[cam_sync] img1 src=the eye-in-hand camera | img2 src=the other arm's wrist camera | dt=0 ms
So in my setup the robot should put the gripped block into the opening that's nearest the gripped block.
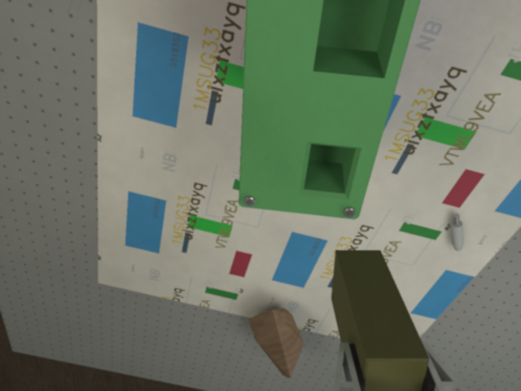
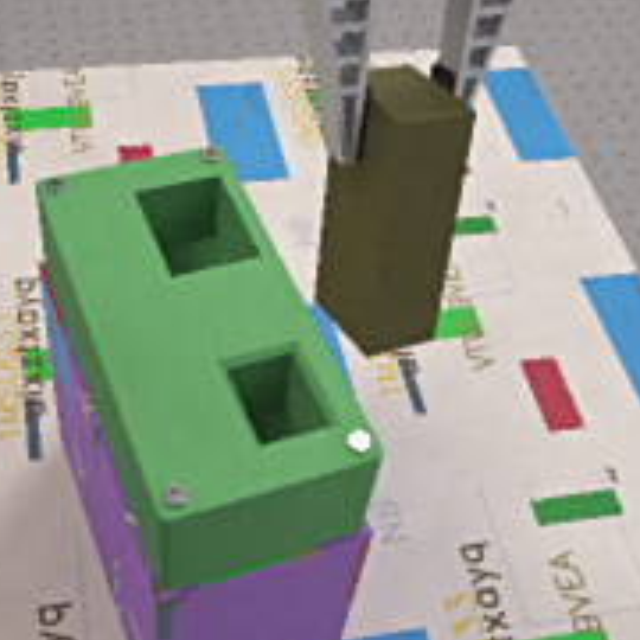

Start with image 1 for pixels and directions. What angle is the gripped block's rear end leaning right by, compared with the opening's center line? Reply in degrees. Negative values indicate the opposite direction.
8
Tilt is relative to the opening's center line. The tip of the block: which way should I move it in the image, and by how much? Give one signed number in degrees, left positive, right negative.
-8°
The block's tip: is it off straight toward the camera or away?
Away, by 13°.
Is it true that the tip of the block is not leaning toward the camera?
Yes
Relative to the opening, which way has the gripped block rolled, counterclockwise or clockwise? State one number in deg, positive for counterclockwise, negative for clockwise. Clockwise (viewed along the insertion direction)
4
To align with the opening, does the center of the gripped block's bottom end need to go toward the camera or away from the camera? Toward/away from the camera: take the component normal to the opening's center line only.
Toward
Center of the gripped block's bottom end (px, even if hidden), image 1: [354, 274]
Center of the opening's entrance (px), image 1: [328, 172]
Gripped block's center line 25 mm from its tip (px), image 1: [368, 317]
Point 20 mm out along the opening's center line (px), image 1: [329, 200]
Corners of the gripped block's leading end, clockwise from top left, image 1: [336, 250], [378, 250], [371, 296], [332, 296]
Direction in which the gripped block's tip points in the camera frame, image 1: [0.00, -0.44, 0.90]
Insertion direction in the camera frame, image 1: [0.10, -0.64, 0.77]
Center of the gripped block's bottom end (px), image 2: [372, 322]
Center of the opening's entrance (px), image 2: [277, 392]
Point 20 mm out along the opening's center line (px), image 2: [284, 344]
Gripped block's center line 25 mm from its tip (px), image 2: [386, 225]
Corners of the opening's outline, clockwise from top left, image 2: [225, 364], [294, 347], [331, 421], [260, 441]
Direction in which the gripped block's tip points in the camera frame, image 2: [-0.07, 0.80, 0.60]
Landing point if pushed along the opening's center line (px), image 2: [346, 431]
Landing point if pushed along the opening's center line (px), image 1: [348, 203]
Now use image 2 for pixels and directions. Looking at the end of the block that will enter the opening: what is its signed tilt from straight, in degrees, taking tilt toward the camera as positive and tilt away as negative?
14°
